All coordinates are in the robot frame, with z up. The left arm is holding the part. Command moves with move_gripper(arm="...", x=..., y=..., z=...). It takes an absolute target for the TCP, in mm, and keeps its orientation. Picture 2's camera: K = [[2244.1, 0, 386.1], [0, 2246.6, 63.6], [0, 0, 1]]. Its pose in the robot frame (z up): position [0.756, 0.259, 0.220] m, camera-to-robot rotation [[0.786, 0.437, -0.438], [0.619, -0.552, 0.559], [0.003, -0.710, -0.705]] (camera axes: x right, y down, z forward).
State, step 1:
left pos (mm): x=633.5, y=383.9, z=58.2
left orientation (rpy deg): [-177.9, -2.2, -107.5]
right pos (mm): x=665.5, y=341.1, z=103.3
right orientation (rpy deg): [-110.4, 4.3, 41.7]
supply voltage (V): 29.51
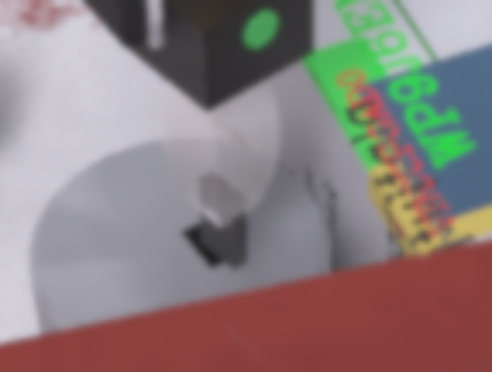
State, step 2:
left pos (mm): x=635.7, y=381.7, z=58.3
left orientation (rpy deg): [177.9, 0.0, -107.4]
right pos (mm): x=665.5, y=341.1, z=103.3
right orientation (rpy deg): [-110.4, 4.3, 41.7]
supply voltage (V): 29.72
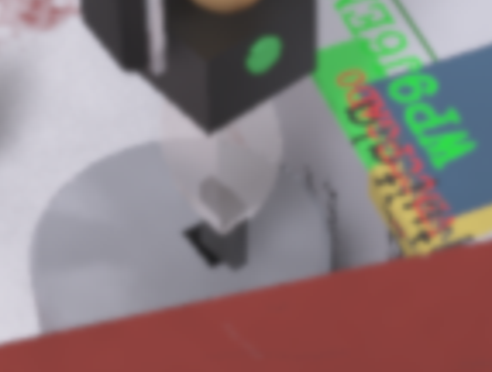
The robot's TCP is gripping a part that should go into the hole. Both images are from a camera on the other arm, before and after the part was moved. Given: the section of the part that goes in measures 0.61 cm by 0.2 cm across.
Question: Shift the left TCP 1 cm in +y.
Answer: move_gripper(arm="left", x=635.7, y=391.7, z=58.3)

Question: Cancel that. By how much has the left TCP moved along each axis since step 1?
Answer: x=2.2, y=-2.2, z=0.1
